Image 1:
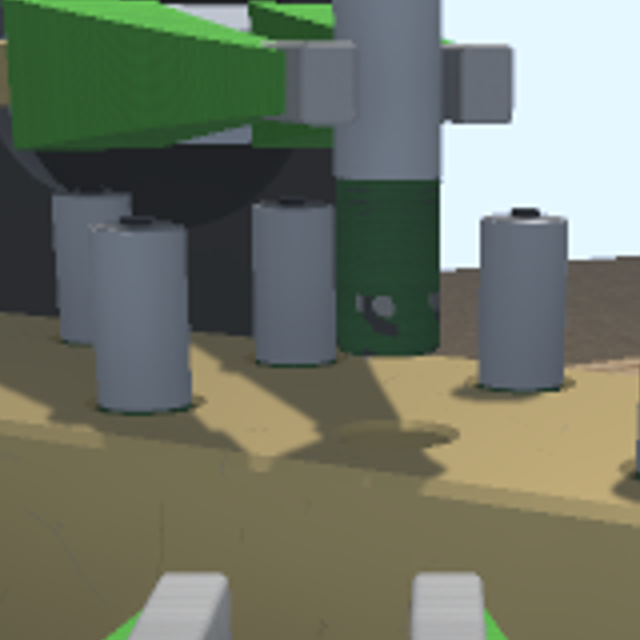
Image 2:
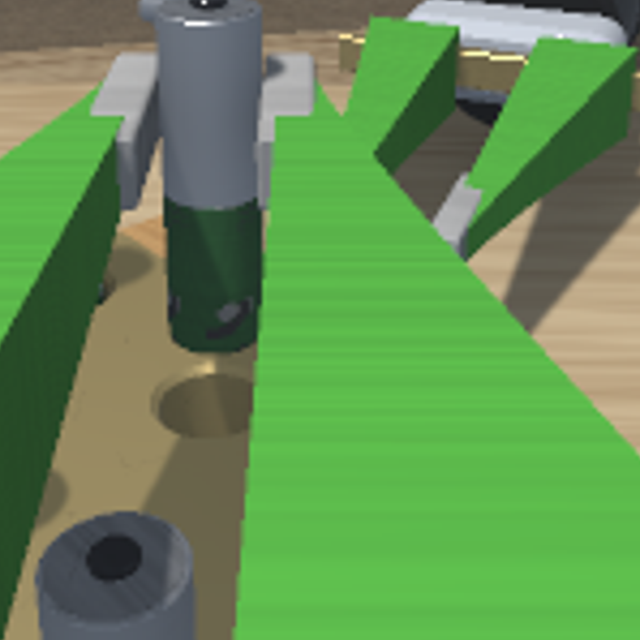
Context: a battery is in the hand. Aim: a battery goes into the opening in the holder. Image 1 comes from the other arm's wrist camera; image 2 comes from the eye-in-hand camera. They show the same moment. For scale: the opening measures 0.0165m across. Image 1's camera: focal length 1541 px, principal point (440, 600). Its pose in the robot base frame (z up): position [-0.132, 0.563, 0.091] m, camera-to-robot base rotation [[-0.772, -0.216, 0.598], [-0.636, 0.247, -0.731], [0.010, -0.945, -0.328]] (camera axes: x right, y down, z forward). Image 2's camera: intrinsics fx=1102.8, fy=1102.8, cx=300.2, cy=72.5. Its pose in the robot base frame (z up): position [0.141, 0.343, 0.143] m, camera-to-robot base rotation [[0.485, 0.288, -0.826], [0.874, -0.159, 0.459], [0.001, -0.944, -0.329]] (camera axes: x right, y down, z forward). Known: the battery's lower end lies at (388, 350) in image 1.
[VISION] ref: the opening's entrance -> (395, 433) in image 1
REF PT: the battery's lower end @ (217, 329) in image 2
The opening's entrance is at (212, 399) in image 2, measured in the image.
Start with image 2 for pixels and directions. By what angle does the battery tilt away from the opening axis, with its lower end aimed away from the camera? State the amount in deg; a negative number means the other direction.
0
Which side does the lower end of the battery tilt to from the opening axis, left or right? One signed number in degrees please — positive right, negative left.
0
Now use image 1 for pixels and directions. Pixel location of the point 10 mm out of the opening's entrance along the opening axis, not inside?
(395, 364)
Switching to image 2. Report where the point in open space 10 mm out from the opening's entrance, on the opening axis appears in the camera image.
(210, 342)
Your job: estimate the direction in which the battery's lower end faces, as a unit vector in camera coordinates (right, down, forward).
[0.00, 0.94, 0.33]
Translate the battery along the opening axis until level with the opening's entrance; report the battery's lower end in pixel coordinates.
(219, 398)
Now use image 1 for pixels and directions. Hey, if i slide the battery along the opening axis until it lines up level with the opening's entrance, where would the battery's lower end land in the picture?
(388, 434)
